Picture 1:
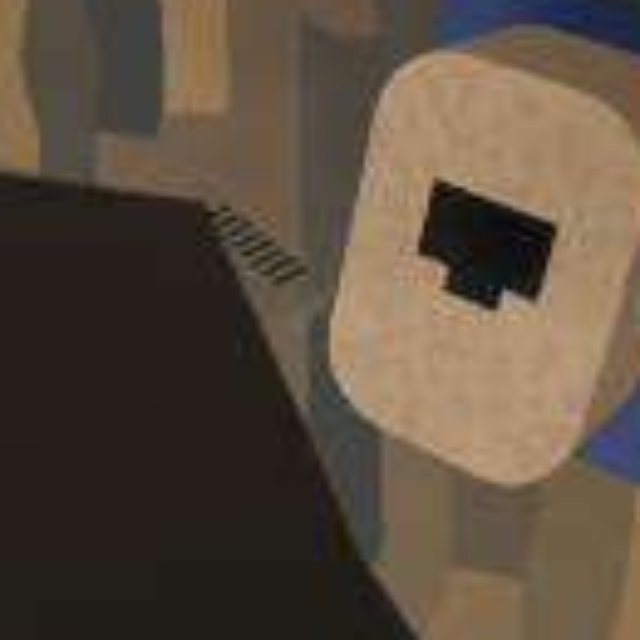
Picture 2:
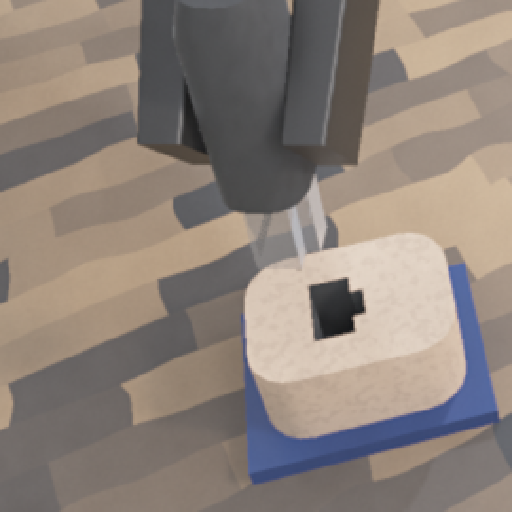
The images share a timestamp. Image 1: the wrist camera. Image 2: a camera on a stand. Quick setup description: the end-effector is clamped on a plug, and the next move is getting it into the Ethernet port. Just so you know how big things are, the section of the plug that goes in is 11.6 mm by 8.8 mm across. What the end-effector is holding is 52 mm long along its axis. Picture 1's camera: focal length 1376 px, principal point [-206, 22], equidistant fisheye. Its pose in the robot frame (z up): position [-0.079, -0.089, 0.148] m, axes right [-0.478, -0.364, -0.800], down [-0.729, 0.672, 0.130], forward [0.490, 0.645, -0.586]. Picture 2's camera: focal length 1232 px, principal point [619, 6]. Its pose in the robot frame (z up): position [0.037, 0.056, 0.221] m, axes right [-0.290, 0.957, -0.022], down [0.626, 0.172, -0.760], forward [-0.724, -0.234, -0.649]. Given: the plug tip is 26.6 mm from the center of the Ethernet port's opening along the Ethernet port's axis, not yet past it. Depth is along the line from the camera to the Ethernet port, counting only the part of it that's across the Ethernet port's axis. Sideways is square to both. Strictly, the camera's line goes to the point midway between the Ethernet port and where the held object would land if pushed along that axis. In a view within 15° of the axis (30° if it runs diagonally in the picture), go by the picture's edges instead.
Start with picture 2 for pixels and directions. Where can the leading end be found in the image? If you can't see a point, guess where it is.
[288, 240]
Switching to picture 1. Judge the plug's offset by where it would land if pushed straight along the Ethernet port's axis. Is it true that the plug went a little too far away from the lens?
Yes
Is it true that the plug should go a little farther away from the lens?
No
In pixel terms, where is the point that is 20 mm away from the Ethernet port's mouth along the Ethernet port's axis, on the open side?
[366, 311]
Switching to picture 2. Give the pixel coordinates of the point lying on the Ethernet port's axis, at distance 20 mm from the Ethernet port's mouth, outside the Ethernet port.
[309, 233]
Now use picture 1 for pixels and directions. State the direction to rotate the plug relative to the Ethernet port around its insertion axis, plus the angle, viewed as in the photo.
counterclockwise, 15.7°
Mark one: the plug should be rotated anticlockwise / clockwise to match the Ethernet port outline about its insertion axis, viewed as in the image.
anticlockwise
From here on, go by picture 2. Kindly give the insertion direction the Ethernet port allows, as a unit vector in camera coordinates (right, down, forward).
[0.02, 0.76, 0.65]
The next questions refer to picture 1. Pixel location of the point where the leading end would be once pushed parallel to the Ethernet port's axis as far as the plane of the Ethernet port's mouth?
[429, 187]
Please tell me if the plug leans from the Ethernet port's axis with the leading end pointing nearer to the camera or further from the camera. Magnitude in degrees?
nearer, 1.2 degrees
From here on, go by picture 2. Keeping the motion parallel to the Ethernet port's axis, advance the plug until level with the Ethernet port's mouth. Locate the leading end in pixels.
[319, 341]
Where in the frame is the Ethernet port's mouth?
[331, 308]
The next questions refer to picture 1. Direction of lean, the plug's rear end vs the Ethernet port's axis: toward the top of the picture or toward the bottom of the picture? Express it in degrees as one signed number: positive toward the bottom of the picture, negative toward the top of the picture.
1.3
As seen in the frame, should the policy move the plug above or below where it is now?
Below
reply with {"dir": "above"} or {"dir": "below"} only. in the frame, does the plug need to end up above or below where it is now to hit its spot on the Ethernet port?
{"dir": "below"}
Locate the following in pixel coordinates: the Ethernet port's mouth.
[485, 240]
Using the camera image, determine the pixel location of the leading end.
[252, 272]
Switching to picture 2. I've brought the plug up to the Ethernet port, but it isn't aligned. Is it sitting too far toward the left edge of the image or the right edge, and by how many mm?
The left edge, 3 mm
